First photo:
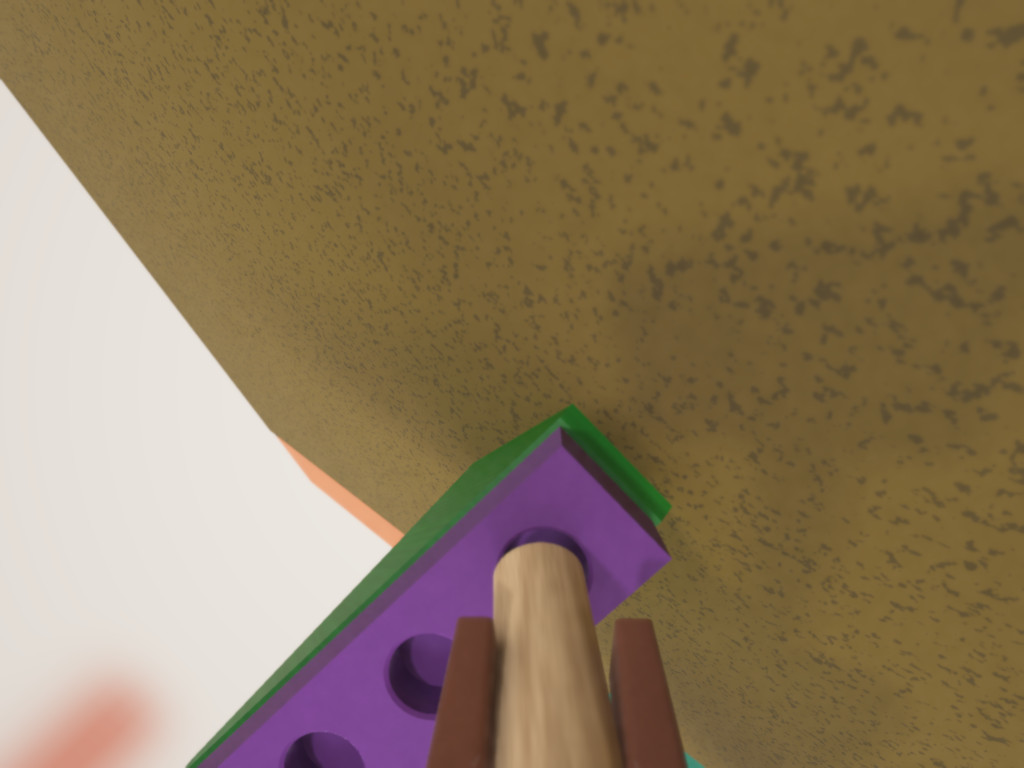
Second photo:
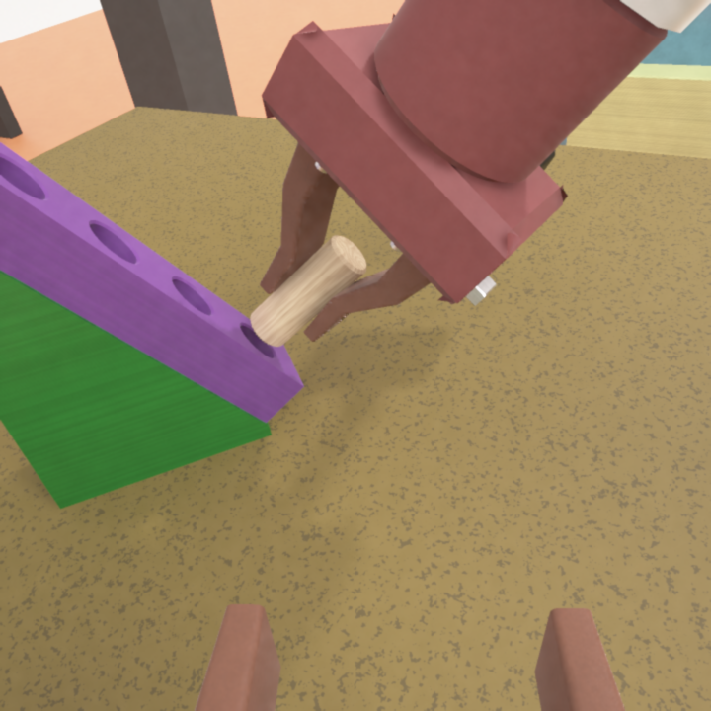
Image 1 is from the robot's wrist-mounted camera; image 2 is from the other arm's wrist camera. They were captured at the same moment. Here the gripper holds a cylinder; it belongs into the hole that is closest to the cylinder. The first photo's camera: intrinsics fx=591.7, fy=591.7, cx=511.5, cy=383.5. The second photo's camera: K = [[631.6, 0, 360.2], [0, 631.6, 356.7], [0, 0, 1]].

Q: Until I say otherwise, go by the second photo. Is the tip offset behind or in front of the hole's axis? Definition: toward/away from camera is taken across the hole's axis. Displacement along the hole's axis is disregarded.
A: behind

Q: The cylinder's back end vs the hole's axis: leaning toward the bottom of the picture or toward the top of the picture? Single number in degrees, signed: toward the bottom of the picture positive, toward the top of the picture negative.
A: 2.1

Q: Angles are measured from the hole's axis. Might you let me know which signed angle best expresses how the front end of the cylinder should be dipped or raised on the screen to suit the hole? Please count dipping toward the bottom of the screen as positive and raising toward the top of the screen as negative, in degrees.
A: +2.1°

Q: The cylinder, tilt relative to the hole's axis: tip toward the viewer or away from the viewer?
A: away

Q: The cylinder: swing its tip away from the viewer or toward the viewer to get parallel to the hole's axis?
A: toward

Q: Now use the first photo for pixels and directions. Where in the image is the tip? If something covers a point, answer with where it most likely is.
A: (538, 574)

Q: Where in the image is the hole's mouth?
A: (544, 573)

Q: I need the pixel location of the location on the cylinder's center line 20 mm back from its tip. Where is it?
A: (546, 655)

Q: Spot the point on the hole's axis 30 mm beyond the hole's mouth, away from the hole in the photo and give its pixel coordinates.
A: (542, 651)

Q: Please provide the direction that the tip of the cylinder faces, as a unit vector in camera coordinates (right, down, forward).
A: [-0.04, -0.41, 0.91]

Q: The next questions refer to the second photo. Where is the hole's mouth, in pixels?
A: (258, 340)

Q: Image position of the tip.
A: (266, 329)

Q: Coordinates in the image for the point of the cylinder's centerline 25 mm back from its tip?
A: (305, 294)

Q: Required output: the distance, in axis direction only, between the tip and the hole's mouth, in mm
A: 5.2

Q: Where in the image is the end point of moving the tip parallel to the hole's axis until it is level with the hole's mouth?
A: (257, 338)

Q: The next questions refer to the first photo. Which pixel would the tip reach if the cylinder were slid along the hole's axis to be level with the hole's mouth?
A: (538, 564)
